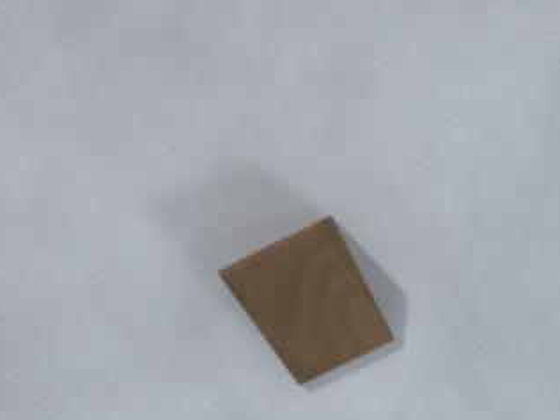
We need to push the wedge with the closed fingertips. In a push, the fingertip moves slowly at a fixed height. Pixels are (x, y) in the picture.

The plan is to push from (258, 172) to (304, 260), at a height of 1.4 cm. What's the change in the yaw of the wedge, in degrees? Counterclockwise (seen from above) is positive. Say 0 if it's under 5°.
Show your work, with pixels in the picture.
In the picture, it goes mostly down.
The center of mass is at (303, 288). Projected to the push's height, it's at (300, 291).
The push's line passes right of the center of mass.
Pushing down, right of the center of mass, turns it clockwise.
Answer: -26
